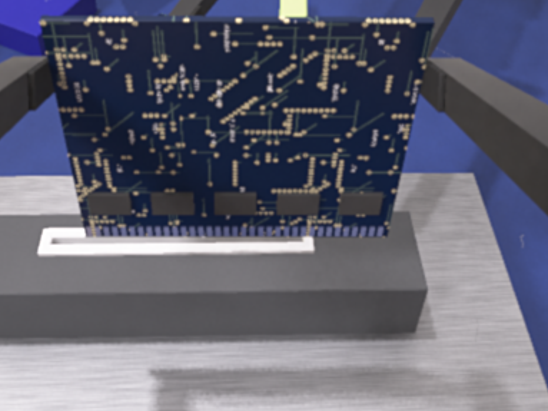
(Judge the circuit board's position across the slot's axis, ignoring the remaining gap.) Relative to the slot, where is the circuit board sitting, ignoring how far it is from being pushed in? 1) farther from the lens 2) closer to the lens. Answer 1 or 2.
2

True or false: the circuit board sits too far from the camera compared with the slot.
False

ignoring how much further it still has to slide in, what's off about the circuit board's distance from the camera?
it's too close

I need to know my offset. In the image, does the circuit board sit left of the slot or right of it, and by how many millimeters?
Right of it, 15.4 mm

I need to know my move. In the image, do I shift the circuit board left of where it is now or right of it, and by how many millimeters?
Left of it, 15.4 mm

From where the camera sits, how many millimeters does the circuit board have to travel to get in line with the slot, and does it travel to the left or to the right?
15.4 mm, to the left
